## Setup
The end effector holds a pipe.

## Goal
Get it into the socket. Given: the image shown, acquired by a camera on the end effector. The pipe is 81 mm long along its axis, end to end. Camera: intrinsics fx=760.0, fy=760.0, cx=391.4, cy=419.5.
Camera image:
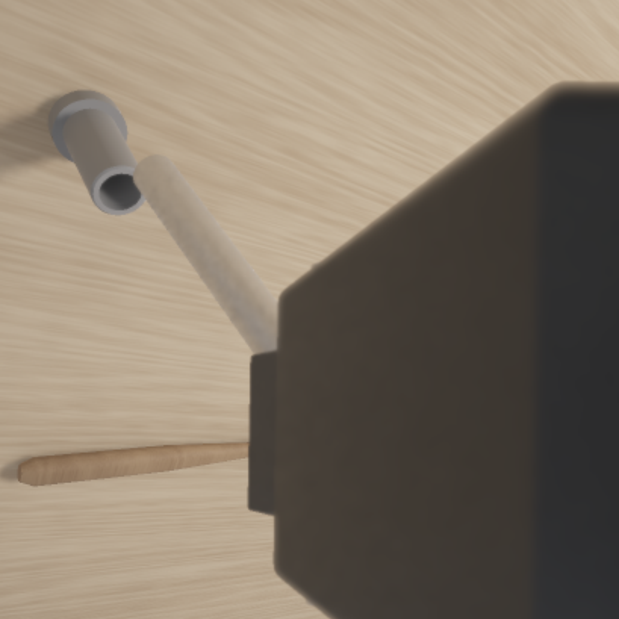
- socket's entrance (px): [120, 192]
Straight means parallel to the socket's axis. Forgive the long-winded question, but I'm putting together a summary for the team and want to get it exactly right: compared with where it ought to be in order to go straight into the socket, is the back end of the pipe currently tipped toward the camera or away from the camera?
Away
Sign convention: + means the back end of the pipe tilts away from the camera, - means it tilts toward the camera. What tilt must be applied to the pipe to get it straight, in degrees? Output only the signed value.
-4
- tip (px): [154, 173]
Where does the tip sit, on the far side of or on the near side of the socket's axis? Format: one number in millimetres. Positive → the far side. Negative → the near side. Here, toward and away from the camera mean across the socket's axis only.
-9.1
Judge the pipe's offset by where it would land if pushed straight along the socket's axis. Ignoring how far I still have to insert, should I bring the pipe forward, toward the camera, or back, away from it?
I should bring it back.
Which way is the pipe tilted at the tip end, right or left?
Left
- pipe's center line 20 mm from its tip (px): [203, 242]
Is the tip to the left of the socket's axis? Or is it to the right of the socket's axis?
right
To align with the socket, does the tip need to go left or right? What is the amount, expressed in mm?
7.0 mm left
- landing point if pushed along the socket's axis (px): [134, 139]
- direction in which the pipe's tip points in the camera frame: [-0.55, -0.71, 0.43]
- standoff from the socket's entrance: 11.4 mm
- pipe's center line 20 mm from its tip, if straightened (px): [192, 241]
